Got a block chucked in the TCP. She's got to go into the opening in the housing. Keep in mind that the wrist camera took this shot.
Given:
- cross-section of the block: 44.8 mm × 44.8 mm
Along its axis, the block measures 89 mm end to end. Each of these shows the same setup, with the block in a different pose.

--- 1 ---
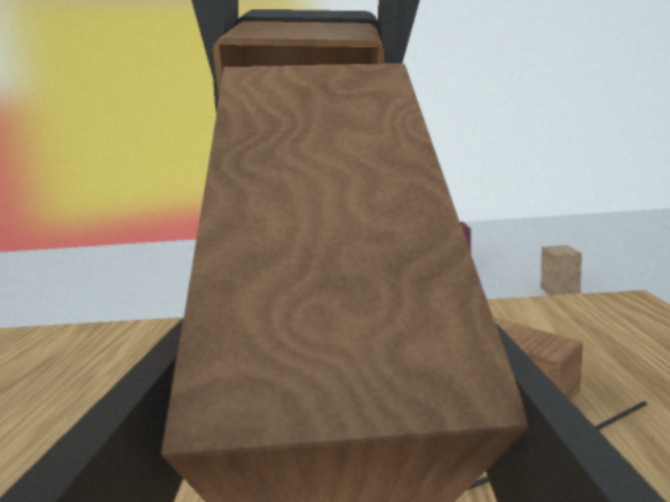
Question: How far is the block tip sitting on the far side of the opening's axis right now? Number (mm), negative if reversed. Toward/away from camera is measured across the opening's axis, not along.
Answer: -2.7
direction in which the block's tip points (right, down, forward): [-0.08, -0.75, 0.66]

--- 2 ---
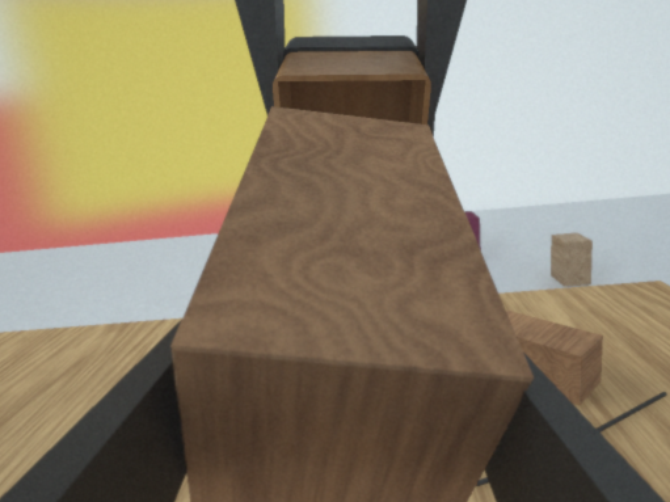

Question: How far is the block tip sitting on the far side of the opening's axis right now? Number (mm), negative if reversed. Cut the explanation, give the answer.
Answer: 3.7
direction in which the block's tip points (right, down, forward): [0.01, -0.55, 0.84]

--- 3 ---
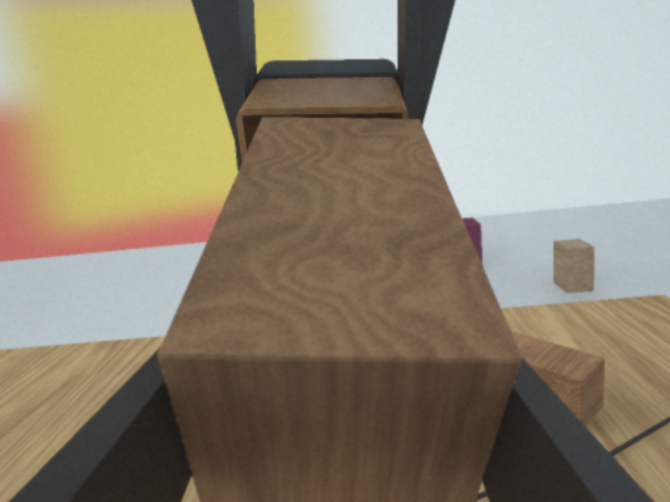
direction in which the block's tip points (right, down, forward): [0.00, -0.53, 0.84]

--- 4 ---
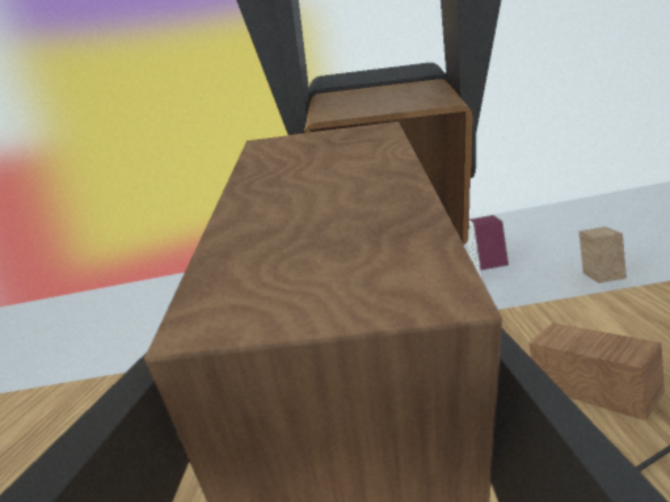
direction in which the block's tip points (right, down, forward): [-0.03, -0.48, 0.88]

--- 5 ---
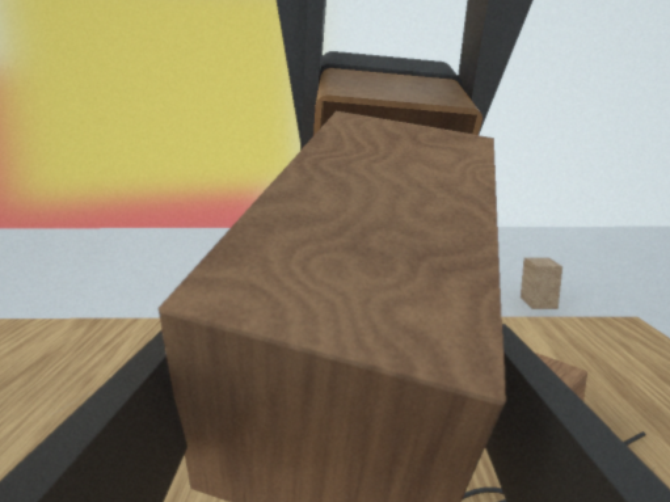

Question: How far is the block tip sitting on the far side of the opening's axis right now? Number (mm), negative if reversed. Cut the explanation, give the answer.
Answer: 2.0
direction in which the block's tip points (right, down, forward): [0.26, -0.51, 0.82]

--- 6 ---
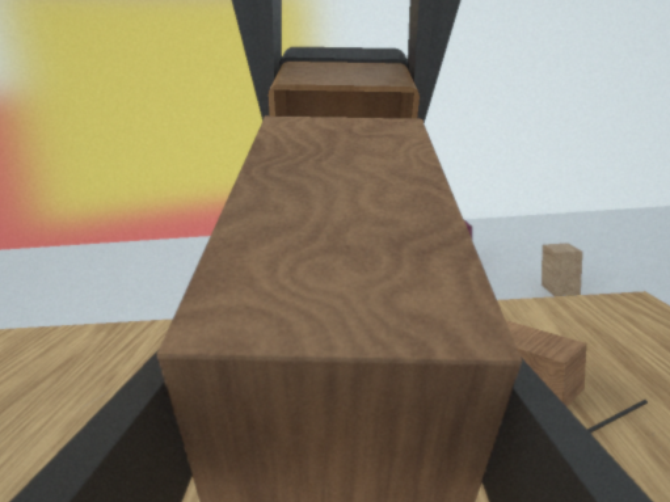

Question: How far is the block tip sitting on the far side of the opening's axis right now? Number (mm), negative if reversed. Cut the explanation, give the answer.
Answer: 0.0
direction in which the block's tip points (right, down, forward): [0.01, -0.54, 0.84]

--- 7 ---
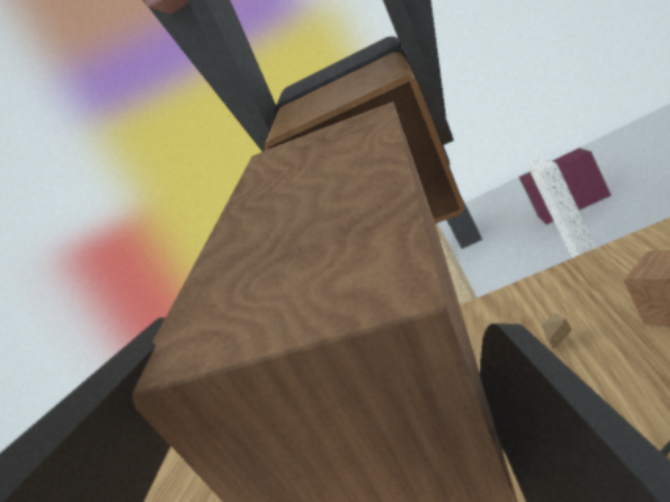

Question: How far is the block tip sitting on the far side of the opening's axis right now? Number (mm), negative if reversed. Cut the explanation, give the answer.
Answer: 2.8
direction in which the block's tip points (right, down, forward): [0.03, -0.51, 0.86]

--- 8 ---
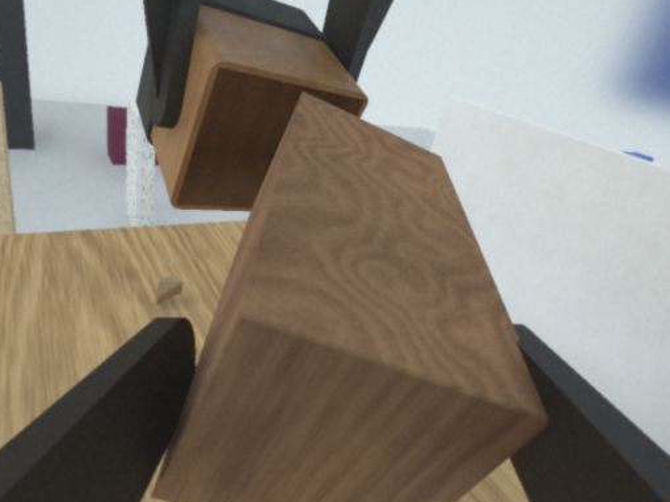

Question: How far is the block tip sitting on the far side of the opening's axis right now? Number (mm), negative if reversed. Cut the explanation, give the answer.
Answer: 14.6
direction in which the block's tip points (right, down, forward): [0.01, -0.54, 0.84]
